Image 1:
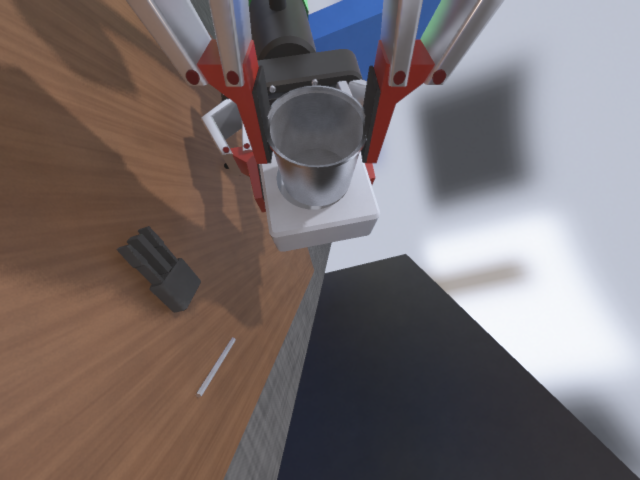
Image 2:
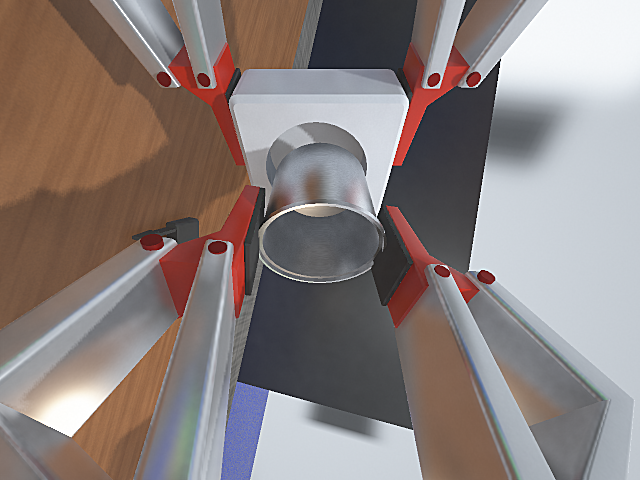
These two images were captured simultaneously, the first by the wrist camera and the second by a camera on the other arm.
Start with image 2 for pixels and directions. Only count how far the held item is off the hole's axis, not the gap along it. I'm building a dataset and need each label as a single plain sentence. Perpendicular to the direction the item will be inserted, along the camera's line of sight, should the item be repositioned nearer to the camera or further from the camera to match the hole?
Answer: It should be repositioned nearer to the camera.

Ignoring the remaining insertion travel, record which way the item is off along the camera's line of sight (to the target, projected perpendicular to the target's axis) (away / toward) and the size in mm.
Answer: Away, 3.4 mm

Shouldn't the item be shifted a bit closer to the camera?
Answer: Yes

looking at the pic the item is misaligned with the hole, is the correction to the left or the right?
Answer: to the left
